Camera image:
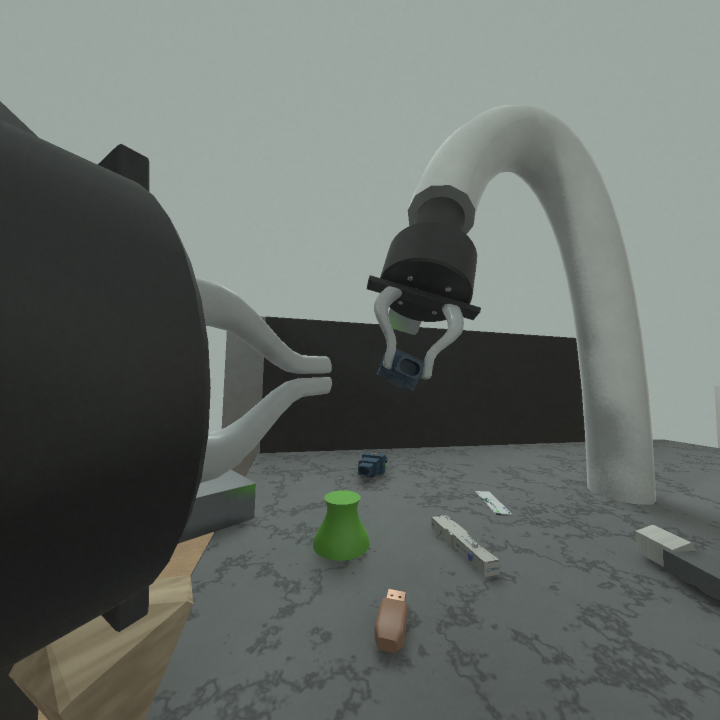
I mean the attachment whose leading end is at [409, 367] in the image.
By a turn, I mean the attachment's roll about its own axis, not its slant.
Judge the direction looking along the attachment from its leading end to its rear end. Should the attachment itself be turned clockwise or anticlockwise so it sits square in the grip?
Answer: Anticlockwise

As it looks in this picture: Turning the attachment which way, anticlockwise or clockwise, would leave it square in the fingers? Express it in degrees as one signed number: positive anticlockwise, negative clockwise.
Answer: 9

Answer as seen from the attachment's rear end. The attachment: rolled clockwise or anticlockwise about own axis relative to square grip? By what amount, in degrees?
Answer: 9° anticlockwise

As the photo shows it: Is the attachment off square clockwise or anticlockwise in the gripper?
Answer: Clockwise
